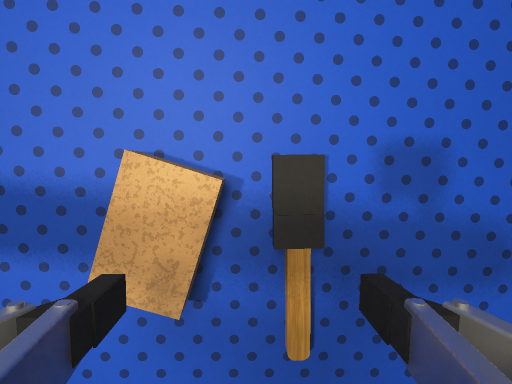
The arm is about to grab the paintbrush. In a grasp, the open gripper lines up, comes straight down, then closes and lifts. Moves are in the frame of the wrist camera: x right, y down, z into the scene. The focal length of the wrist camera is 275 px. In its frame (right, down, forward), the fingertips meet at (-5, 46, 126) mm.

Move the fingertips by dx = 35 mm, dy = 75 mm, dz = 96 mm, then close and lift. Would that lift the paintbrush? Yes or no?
Yes

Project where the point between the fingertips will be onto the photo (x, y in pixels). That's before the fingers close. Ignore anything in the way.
(293, 341)

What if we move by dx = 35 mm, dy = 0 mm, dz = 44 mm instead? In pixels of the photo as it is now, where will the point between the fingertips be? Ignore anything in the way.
(304, 265)

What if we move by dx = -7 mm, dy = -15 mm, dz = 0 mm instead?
(228, 259)
